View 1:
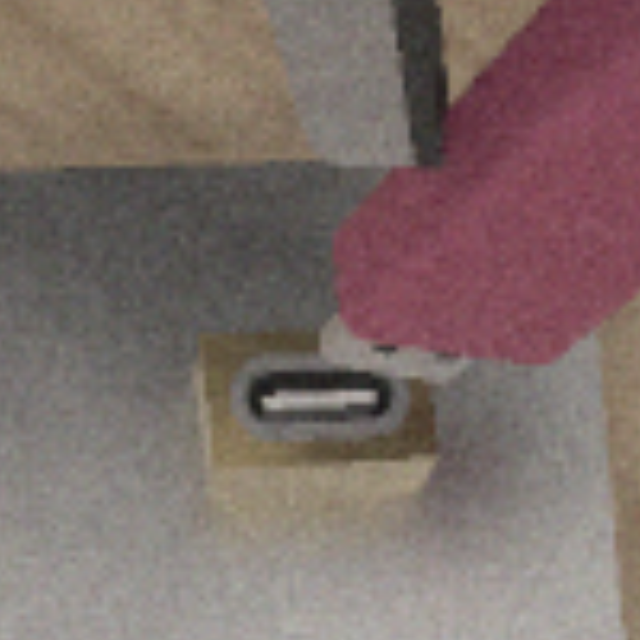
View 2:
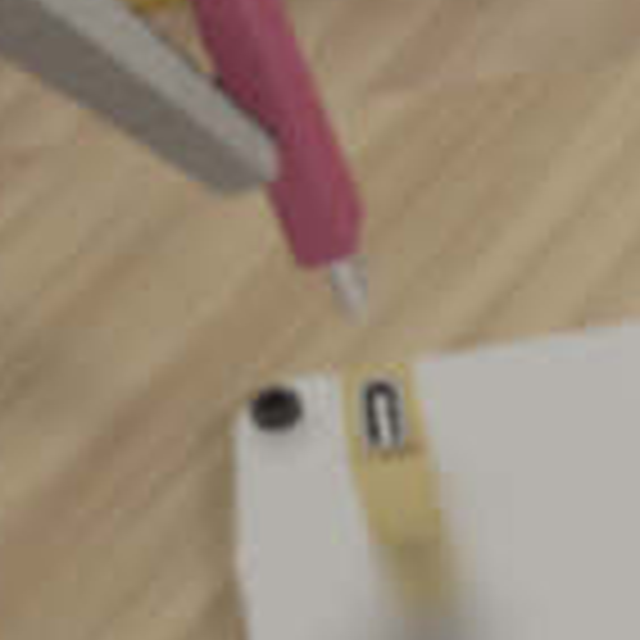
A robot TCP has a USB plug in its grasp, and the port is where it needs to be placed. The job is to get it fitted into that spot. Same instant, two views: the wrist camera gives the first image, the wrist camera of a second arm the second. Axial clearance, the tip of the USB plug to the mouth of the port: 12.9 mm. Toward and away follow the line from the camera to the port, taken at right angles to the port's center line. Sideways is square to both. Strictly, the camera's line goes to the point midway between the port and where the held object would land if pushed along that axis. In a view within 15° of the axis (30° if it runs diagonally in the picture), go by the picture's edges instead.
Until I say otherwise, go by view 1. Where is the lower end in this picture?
[388, 354]
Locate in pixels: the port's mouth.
[320, 396]
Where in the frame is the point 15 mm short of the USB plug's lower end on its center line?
[516, 233]
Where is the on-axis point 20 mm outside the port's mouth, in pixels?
[346, 311]
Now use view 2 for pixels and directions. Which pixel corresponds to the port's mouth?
[381, 412]
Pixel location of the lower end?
[359, 303]
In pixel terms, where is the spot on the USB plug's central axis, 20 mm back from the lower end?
[282, 117]
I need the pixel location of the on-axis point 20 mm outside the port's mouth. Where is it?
[340, 271]
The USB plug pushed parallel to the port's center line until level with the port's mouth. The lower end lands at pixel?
[384, 392]
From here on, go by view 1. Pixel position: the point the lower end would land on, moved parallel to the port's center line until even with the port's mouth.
[367, 404]
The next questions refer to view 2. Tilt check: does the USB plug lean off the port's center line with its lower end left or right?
Right
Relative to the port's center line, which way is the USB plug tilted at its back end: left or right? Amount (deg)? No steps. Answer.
6.3° left
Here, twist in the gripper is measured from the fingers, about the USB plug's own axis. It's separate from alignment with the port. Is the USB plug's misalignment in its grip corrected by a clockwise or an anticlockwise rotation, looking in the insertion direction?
Clockwise
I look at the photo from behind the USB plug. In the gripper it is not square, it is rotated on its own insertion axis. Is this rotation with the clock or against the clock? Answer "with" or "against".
against
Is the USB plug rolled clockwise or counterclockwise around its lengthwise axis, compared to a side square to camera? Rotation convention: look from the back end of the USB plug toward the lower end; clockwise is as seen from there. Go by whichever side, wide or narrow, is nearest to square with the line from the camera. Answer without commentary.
Clockwise
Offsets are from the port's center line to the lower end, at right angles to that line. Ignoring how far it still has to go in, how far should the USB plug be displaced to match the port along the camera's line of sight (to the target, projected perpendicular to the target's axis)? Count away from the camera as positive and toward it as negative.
-3 mm
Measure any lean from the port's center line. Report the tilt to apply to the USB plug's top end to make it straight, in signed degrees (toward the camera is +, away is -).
+21.3°
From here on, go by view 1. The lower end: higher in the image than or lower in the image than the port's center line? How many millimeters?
0 mm
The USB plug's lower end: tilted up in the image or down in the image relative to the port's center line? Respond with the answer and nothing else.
Down
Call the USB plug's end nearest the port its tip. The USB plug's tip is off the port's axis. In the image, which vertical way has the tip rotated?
Down
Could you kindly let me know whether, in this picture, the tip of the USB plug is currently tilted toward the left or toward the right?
The tip is tilted toward the left.
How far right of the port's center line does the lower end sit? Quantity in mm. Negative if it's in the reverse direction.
+3
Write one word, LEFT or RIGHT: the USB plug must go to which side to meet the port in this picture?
LEFT
